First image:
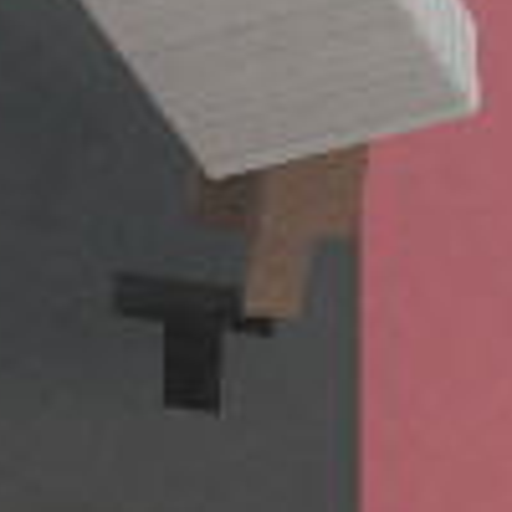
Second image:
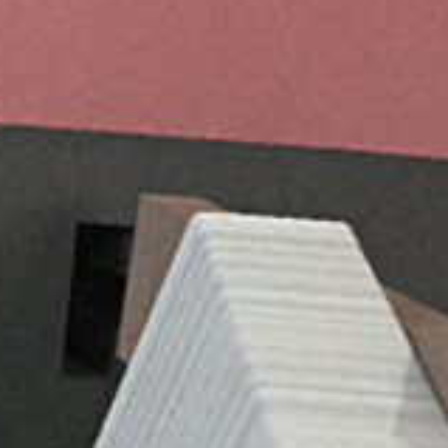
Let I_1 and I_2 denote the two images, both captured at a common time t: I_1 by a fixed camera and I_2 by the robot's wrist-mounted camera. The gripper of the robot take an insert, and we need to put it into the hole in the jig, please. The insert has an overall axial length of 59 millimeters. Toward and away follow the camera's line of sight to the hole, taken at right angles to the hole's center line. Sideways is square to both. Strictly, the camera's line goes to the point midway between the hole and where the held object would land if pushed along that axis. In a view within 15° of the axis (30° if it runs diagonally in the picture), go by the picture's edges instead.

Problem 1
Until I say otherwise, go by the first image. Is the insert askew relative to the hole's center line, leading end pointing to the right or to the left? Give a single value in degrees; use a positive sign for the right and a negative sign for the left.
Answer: 6
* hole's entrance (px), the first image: (193, 344)
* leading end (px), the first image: (270, 259)
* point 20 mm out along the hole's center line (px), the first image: (242, 203)
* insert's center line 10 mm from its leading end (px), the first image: (283, 183)
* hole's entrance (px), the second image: (150, 306)
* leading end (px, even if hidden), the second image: (212, 280)
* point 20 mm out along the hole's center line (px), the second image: (243, 339)
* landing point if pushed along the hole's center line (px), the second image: (154, 263)
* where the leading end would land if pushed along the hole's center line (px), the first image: (237, 350)
